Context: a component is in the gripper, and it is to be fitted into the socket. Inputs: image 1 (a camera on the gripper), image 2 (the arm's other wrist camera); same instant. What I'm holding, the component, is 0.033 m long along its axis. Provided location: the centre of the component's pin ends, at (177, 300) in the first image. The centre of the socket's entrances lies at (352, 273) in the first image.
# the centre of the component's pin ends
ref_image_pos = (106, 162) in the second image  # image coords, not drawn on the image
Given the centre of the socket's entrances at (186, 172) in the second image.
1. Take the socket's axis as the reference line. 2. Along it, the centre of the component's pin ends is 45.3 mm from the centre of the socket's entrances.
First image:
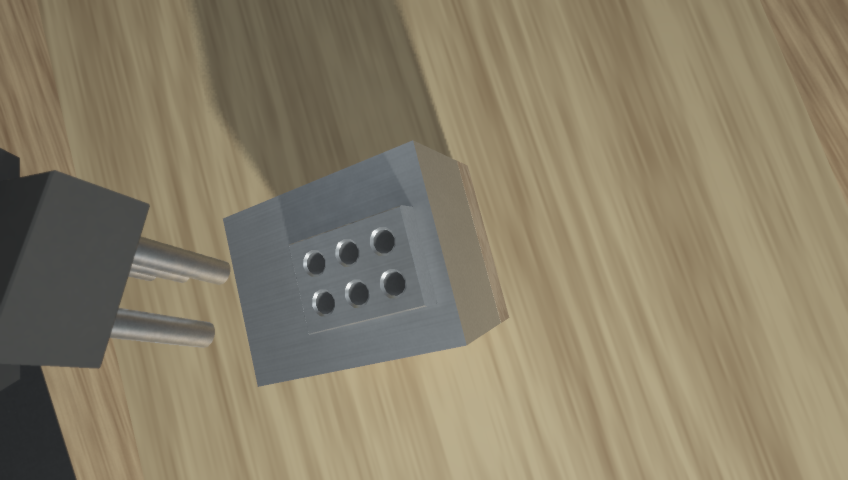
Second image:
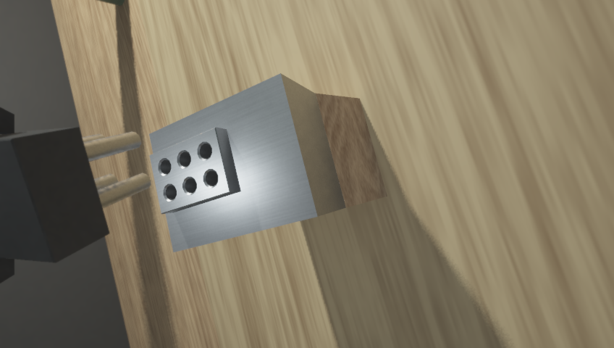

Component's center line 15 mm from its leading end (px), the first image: (99, 285)
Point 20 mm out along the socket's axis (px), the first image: (307, 278)
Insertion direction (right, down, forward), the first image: [0.41, 0.00, 0.91]
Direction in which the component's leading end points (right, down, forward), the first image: [0.49, 0.29, 0.82]
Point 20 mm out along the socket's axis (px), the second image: (148, 172)
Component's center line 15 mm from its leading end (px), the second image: (57, 177)
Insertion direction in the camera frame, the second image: [0.41, 0.00, 0.91]
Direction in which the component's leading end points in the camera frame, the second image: [0.29, -0.29, 0.91]
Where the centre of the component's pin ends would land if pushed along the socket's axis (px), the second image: (210, 165)
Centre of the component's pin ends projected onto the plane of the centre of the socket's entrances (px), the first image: (315, 281)

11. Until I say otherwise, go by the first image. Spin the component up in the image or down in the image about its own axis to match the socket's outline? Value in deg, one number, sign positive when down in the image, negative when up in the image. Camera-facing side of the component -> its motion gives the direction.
-15.8

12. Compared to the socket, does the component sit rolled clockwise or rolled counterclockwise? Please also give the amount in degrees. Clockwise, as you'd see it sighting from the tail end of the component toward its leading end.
15.8° clockwise

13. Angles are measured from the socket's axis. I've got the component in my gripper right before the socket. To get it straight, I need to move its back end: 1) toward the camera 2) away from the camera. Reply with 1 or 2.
1

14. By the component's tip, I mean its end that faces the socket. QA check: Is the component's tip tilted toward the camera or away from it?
The tip is tilted 4.1° toward the camera.

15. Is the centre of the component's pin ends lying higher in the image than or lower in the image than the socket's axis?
Lower

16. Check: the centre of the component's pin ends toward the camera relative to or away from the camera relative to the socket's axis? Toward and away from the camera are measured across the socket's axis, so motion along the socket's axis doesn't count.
Away

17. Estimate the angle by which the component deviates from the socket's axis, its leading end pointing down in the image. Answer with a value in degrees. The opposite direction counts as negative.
17.5

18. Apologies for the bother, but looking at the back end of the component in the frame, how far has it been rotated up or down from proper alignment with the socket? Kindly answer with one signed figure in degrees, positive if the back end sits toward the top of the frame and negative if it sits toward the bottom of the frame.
+17.5°

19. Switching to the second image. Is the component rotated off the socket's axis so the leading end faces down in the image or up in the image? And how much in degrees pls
16.6° up

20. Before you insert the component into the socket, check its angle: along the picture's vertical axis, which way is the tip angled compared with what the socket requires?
Up
